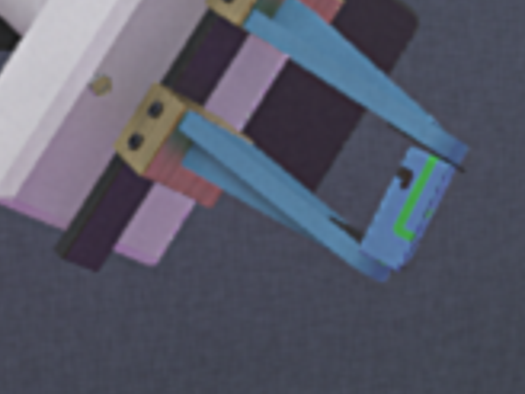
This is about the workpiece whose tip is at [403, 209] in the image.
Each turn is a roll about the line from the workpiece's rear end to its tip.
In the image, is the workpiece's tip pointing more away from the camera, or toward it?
toward
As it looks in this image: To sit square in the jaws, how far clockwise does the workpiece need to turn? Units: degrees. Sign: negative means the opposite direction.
+5.5
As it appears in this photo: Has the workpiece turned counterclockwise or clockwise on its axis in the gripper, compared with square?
counterclockwise
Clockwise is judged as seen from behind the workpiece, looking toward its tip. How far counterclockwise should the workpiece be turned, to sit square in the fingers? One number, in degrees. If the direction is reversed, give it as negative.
+5.5
